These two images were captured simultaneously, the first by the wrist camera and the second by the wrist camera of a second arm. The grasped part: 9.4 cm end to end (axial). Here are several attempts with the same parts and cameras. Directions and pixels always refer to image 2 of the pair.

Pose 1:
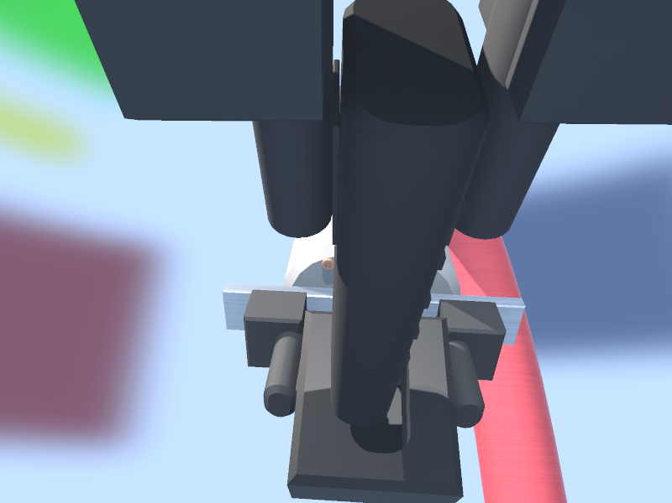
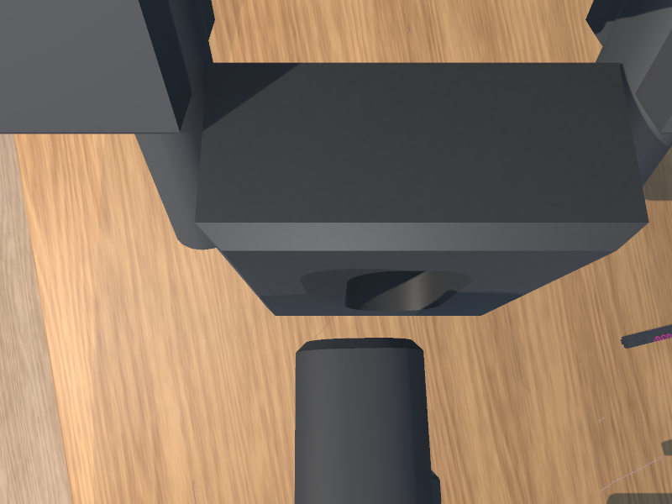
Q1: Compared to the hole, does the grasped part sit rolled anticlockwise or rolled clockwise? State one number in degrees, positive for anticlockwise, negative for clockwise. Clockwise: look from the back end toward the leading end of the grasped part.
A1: +3

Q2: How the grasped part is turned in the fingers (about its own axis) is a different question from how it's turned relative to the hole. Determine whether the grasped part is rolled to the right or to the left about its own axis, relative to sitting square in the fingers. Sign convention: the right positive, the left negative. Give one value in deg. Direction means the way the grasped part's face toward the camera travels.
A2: 0

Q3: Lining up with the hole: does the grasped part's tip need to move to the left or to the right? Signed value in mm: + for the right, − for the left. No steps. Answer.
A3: +6

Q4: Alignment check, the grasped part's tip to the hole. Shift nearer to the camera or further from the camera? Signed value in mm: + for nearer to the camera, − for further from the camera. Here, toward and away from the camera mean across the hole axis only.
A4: -4

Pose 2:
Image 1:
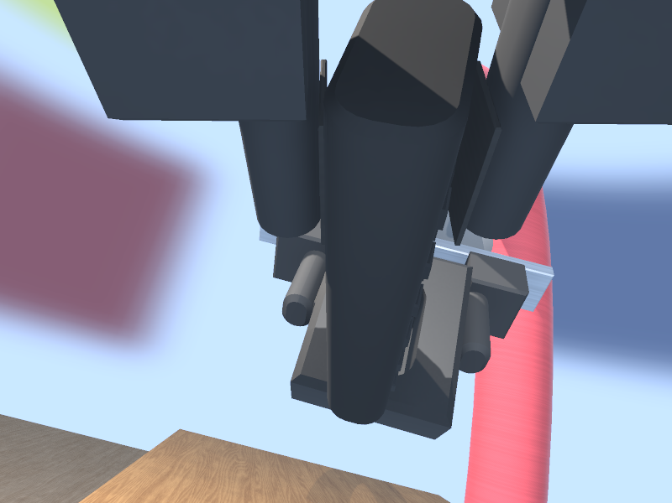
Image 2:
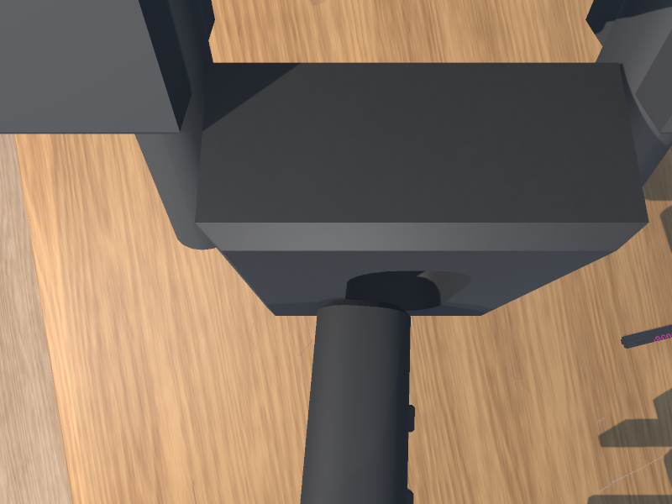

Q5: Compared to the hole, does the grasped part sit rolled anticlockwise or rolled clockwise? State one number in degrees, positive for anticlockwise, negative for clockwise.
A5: 0

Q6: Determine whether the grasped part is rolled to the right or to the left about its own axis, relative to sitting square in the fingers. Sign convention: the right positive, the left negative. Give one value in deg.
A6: +15

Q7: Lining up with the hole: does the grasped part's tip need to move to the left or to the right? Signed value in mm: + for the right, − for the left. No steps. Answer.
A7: +7

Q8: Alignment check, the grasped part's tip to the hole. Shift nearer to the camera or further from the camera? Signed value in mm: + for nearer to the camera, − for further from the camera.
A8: +16

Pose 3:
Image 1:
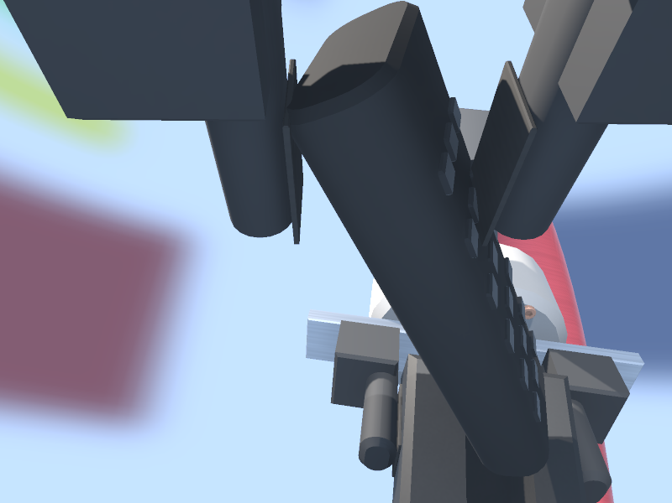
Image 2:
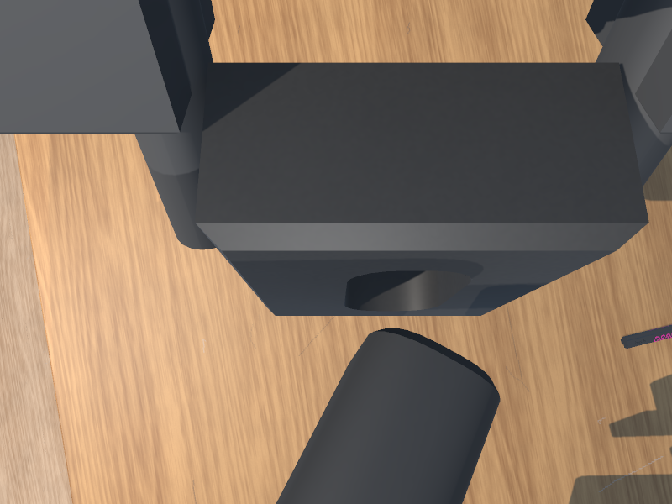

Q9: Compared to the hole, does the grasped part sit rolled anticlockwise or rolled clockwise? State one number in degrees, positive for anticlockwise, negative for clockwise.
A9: -3

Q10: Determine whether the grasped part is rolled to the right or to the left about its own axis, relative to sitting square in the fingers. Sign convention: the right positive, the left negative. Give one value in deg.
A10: +15

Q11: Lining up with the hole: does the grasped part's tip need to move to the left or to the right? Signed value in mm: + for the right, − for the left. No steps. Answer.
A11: -2

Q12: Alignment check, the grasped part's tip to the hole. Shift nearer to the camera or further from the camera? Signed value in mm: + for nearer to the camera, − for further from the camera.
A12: -8

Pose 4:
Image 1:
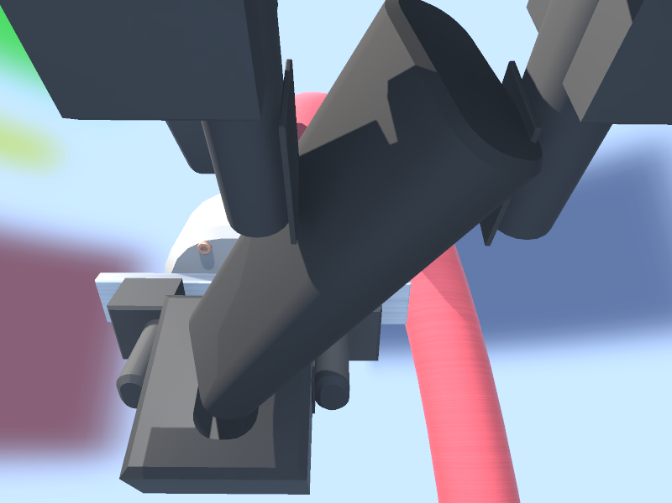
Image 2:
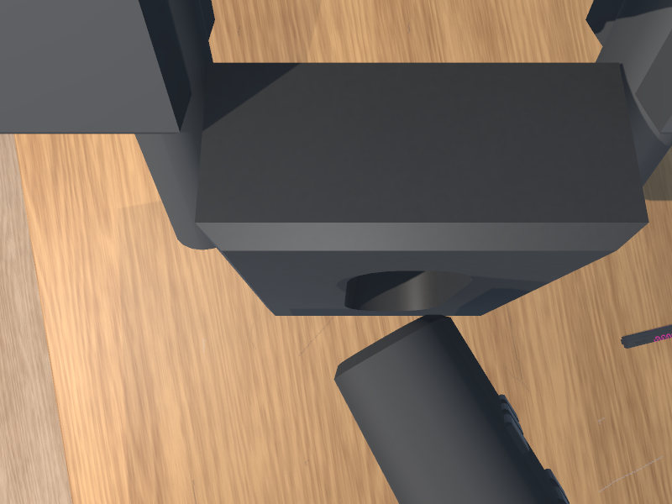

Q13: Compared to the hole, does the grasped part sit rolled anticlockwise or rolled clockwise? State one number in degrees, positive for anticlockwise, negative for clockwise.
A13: +19

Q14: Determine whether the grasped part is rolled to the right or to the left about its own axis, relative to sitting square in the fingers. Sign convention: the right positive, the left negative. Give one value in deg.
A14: -19

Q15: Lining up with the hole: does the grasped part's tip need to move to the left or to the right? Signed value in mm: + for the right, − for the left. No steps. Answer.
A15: +1

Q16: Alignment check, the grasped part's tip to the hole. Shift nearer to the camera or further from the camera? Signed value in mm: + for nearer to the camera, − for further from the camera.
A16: -2

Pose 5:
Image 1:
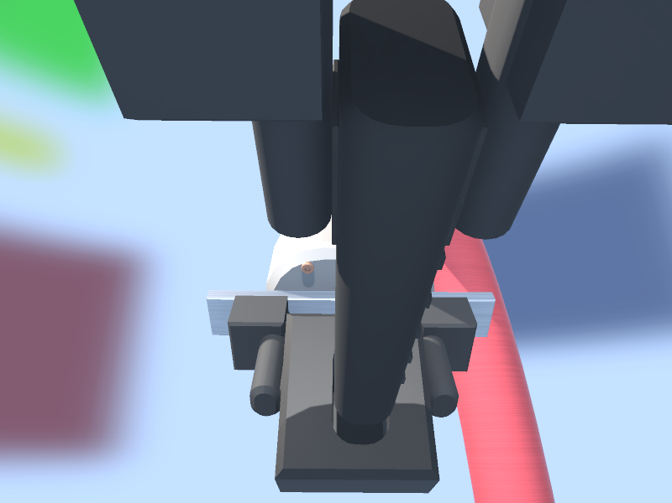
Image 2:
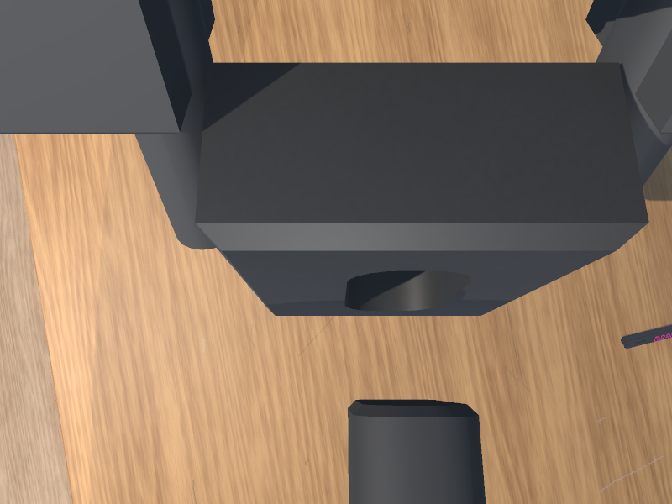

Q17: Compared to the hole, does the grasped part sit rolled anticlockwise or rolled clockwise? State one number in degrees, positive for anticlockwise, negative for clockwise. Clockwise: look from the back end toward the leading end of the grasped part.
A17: 0

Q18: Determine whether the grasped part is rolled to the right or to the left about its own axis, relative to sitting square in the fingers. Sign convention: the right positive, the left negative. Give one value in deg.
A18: 0

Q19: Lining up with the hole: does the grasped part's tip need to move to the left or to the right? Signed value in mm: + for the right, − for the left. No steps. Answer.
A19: 0

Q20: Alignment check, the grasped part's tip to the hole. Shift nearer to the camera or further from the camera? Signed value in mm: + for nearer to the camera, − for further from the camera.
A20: 0
